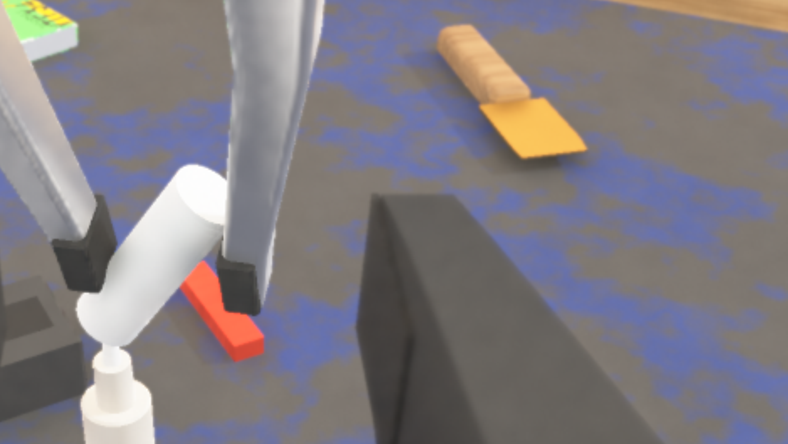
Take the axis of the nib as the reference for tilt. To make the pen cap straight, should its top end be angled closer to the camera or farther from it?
It should be angled farther from the camera.
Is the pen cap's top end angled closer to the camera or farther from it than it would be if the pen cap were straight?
It's angled closer to the camera.
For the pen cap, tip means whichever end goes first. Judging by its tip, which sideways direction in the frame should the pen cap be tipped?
Right
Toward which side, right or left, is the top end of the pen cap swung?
right
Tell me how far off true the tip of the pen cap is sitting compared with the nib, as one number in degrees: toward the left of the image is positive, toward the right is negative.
31°
